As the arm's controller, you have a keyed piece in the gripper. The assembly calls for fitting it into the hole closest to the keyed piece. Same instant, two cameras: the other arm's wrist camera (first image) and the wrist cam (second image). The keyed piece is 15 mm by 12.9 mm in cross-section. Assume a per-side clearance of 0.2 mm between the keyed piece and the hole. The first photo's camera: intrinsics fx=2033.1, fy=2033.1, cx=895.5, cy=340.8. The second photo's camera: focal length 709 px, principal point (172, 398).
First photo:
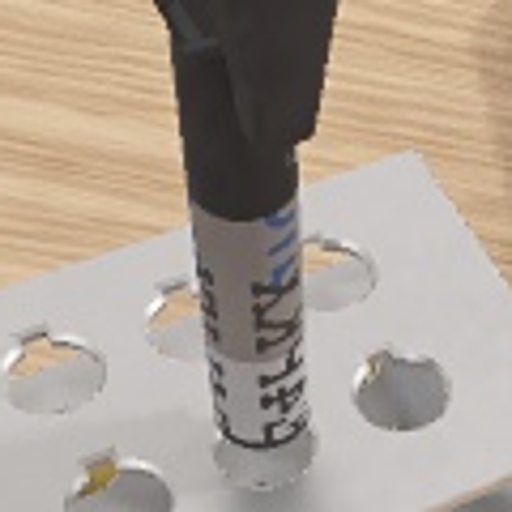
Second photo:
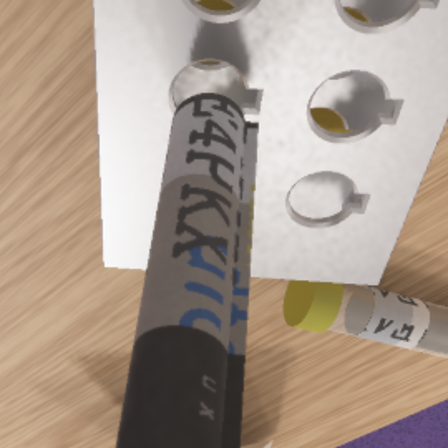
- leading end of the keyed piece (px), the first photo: (262, 410)
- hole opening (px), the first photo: (266, 445)
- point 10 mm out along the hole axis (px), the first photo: (261, 404)
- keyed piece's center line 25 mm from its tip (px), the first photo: (253, 305)
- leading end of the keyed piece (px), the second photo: (208, 127)
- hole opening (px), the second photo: (209, 98)
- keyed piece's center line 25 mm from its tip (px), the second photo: (196, 225)
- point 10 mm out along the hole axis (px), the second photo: (208, 132)
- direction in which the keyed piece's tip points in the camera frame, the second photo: [0.10, -0.82, 0.56]
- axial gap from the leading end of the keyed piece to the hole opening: 8.3 mm
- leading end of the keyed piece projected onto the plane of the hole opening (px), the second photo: (209, 99)
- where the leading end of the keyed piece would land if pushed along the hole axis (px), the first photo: (266, 444)
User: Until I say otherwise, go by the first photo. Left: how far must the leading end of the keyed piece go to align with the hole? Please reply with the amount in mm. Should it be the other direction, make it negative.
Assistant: +0.1
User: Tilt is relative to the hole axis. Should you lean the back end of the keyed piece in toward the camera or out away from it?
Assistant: away
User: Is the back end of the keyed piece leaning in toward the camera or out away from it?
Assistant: toward
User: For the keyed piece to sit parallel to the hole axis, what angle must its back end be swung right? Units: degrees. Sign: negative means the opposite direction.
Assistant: -1
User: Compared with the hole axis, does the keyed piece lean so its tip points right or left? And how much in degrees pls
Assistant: 1° left
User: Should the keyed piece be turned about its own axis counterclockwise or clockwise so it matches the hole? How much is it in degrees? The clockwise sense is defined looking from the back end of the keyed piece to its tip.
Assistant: 2° clockwise
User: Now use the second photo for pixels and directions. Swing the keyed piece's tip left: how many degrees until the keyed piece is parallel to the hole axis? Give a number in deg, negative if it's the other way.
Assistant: +3
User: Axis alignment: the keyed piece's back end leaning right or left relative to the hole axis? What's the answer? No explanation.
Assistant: left
